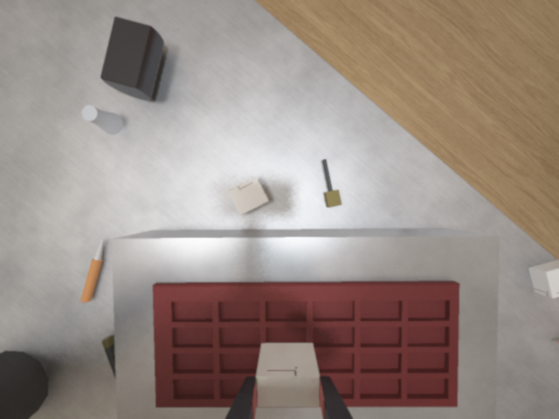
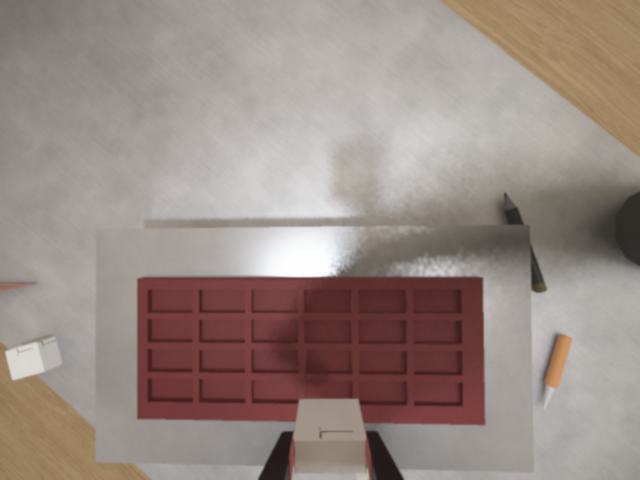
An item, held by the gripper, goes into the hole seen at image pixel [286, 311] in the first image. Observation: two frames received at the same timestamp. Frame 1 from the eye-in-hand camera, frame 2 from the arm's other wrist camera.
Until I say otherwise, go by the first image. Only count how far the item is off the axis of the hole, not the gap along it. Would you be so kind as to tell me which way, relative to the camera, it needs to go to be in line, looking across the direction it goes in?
Toward the camera
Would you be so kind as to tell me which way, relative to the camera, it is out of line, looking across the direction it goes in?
Away from the camera
